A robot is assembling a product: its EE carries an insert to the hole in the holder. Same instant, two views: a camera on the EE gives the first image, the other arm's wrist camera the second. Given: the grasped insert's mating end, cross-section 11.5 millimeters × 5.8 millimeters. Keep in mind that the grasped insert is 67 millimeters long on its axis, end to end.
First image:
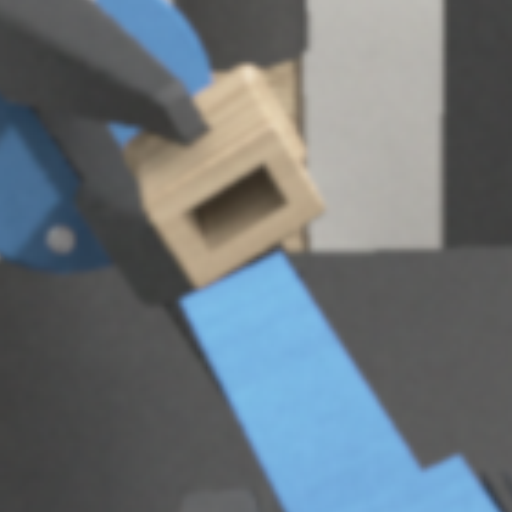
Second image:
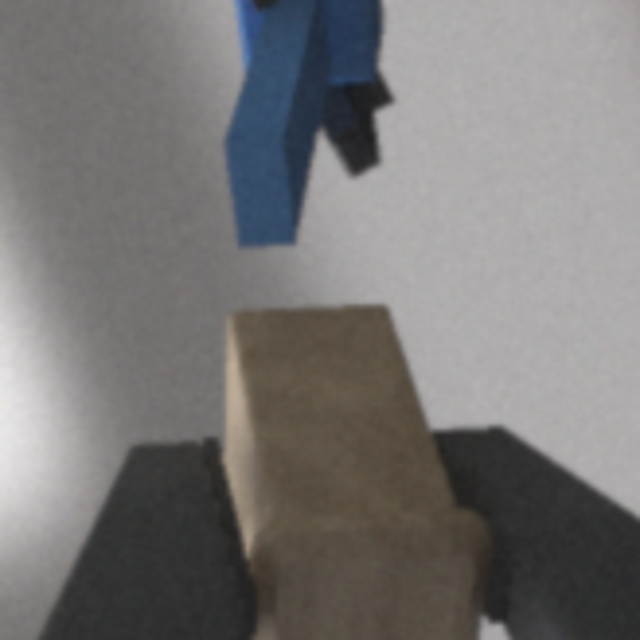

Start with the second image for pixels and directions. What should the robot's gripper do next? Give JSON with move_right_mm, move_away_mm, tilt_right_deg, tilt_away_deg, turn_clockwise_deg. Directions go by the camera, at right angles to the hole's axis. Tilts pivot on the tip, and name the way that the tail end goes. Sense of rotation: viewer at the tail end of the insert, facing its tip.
{"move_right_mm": -0.6, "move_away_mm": 2.7, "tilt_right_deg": -12, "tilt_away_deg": -6, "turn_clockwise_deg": -9}
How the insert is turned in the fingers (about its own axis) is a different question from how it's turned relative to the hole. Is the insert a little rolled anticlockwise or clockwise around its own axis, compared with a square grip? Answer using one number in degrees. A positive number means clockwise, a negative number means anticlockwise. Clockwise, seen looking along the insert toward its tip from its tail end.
-19
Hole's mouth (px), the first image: [235, 209]
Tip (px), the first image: [240, 298]
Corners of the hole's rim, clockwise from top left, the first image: [180, 214], [264, 161], [289, 203], [207, 255]
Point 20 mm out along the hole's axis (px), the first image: [252, 256]
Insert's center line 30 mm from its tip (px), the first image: [328, 453]
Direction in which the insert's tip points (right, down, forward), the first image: [-0.23, -0.56, 0.80]
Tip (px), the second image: [260, 194]
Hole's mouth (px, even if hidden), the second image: [303, 398]
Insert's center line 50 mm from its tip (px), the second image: [306, 15]
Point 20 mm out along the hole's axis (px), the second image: [273, 273]
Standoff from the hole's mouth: 30 mm
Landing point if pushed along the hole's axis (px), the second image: [304, 371]
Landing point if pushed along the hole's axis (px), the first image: [215, 220]
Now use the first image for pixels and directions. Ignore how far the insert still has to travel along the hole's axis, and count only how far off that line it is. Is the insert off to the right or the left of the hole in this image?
The left
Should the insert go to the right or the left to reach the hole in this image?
The right
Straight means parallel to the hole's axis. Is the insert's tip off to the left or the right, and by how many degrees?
The left, 6°
